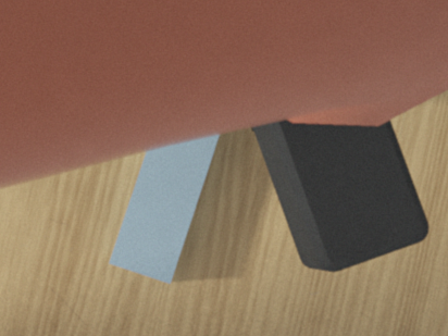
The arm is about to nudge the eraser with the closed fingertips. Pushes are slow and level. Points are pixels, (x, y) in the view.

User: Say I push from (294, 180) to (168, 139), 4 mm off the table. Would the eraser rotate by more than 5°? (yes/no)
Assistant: yes
